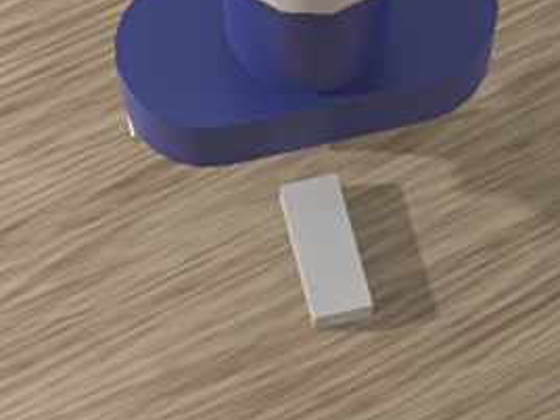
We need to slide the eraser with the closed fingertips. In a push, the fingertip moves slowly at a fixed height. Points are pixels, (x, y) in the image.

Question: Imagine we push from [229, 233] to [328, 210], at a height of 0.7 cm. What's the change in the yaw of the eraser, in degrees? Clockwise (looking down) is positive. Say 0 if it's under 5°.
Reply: 39
